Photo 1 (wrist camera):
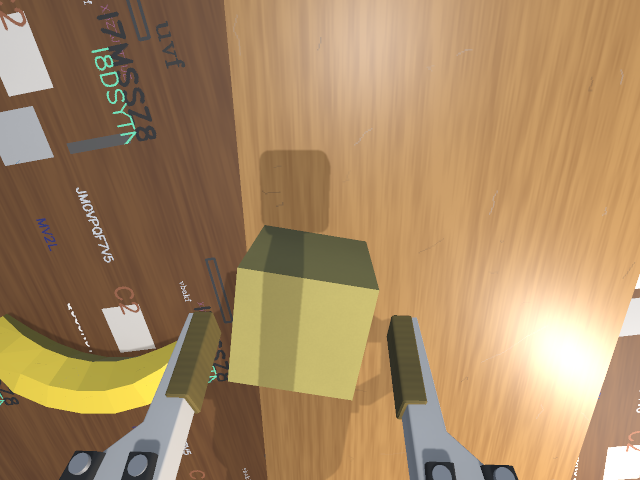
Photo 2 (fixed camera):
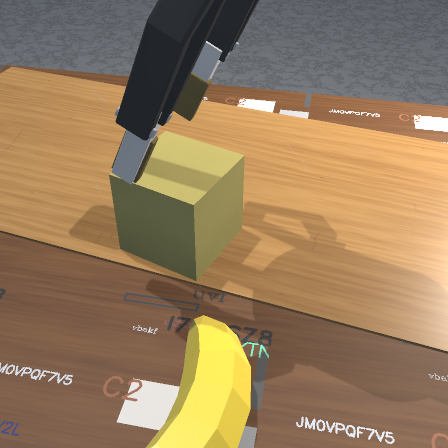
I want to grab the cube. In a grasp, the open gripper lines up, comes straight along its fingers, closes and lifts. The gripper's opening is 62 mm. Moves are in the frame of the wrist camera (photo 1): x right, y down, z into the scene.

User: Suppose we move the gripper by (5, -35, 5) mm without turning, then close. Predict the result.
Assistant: The fingers miss it, and close on air.

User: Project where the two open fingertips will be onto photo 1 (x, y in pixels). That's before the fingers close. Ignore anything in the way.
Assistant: (234, 227) and (398, 229)

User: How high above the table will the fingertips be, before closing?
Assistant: 49 mm
